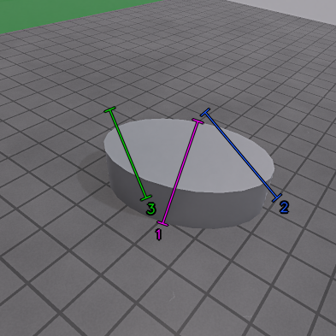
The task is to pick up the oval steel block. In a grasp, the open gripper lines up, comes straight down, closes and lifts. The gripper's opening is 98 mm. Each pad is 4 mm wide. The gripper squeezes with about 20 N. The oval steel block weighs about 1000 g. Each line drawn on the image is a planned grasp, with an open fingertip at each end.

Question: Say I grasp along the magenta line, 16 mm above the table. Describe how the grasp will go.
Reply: It's held firmly, and lifts cleanly.
